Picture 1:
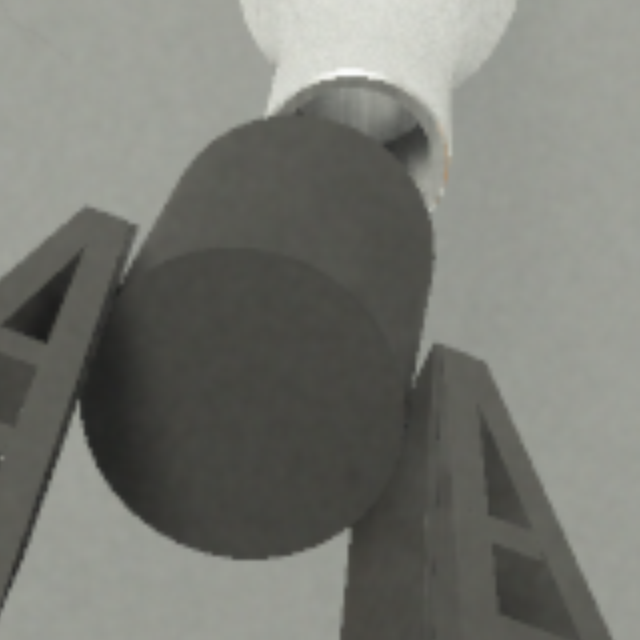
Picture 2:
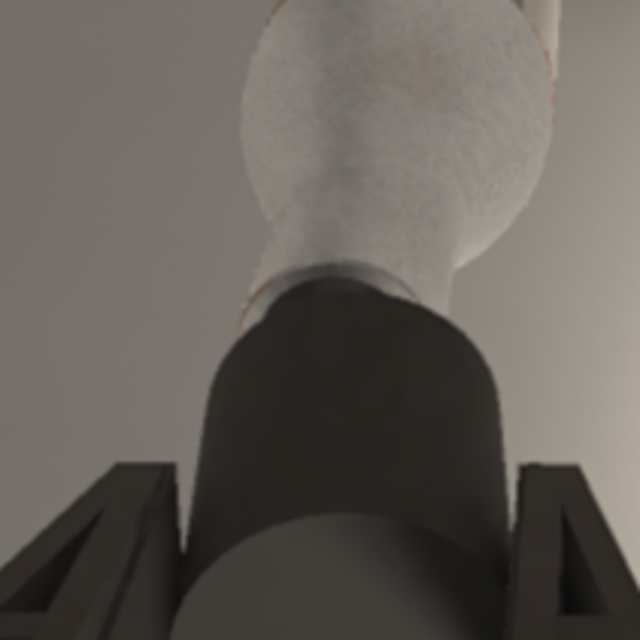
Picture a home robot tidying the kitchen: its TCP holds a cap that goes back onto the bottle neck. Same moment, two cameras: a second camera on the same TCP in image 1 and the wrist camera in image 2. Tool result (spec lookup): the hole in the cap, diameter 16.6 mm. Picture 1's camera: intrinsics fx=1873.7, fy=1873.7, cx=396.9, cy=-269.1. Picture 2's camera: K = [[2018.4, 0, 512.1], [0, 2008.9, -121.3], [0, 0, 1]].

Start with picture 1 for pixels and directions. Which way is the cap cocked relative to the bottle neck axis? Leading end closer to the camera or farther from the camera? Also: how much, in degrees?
Farther, 5 degrees
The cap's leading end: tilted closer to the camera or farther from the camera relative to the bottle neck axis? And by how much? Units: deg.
Farther, 5 degrees
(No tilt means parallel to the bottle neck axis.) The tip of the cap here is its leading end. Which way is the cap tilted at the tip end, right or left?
Right
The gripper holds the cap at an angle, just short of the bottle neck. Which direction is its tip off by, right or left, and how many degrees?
Right, 4 degrees
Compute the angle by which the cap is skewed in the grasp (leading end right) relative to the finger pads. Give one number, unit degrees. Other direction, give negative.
5
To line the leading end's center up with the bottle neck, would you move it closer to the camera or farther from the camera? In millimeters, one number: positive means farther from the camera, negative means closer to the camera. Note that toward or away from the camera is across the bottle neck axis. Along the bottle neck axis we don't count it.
-1.2
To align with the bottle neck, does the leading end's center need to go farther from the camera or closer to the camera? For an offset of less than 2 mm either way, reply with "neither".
neither
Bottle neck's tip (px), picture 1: (353, 161)
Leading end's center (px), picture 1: (299, 245)
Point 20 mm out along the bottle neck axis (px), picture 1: (338, 283)
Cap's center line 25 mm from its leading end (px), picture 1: (242, 401)
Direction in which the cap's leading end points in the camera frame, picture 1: [0.09, -0.13, 0.99]
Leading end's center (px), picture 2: (353, 417)
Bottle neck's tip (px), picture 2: (336, 353)
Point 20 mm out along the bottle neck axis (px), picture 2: (301, 494)
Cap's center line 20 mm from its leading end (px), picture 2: (348, 601)
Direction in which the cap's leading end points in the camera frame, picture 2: [-0.06, -0.32, 0.95]
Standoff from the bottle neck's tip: 13.1 mm
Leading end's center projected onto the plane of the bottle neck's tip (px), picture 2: (373, 330)
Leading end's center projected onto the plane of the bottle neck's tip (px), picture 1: (312, 168)
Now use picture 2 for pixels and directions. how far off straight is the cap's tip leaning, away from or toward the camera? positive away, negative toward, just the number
-2°
